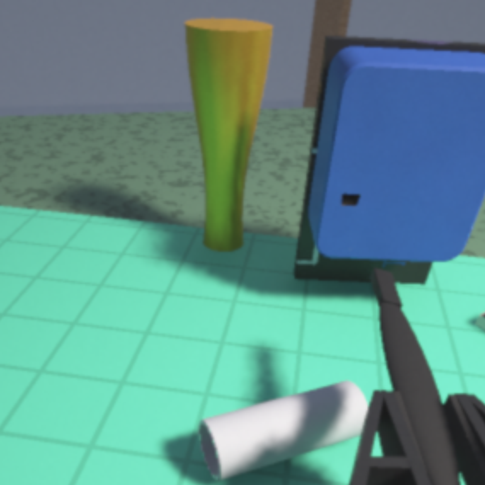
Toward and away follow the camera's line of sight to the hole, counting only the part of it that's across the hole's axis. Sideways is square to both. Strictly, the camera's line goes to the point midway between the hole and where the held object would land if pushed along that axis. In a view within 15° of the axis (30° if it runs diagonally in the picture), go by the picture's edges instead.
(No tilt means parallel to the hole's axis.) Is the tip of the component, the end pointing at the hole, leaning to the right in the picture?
Yes

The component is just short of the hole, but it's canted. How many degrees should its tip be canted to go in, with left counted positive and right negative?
+2°

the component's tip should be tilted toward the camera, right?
no

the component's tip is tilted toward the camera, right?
yes

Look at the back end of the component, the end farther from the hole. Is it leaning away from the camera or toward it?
Away

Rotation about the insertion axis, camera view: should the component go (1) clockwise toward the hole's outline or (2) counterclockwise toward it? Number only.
2

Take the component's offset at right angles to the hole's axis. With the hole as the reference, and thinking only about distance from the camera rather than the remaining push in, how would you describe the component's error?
Further from the camera than the target
